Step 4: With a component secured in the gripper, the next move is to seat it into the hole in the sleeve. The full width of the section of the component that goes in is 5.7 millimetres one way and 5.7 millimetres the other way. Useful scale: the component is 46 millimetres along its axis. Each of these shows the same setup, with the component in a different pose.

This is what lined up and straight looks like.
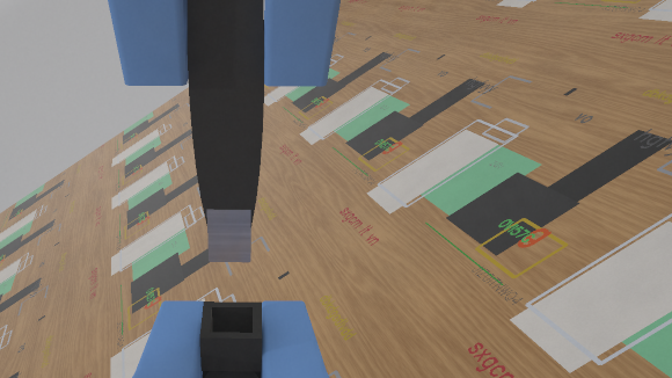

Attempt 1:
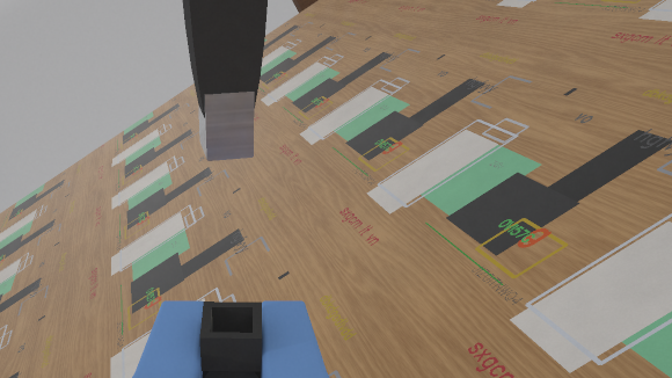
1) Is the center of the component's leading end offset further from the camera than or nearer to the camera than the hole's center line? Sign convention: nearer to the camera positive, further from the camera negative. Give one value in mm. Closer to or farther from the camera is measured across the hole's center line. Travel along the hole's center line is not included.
3.2

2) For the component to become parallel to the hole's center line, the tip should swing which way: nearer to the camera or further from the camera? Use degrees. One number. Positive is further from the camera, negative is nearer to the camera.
2

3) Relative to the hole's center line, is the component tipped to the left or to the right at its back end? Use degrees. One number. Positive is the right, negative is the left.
0
